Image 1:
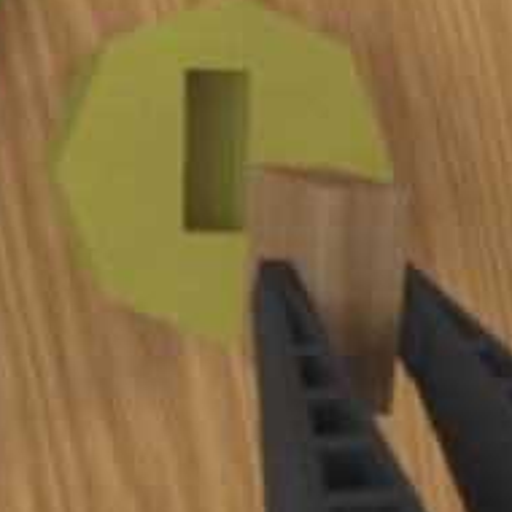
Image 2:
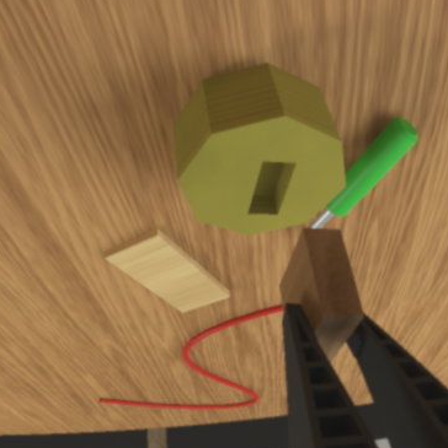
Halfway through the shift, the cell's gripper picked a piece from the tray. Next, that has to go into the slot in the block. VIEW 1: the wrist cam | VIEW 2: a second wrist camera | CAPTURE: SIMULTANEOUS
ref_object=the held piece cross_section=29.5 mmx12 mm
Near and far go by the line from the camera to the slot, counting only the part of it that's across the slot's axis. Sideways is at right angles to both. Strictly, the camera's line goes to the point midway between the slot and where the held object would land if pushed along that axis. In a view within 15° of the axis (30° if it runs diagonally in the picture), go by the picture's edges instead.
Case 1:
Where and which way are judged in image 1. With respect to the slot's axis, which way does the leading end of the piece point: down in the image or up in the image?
Up
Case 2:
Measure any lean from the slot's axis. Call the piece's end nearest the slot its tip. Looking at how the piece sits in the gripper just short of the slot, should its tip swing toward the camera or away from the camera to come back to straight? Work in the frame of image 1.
Its tip should swing 2° away from the camera.
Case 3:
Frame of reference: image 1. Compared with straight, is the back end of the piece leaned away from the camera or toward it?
Away from the camera
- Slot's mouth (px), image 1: (217, 151)
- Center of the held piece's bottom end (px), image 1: (281, 262)
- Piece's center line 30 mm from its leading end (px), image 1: (360, 305)
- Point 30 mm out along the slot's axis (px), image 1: (266, 153)
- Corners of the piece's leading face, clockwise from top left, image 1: (248, 164), (322, 165), (311, 356), (238, 359)
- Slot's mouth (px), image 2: (270, 189)
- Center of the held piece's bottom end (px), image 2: (308, 258)
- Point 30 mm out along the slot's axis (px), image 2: (284, 253)
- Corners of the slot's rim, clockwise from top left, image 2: (262, 161), (296, 163), (277, 214), (247, 213)
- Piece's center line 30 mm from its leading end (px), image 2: (325, 343)
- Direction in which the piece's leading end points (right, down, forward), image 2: [0.02, -0.82, 0.57]
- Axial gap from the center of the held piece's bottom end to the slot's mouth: 43 mm
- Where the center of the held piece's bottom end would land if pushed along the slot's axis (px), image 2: (284, 160)
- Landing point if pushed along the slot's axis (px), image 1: (209, 237)
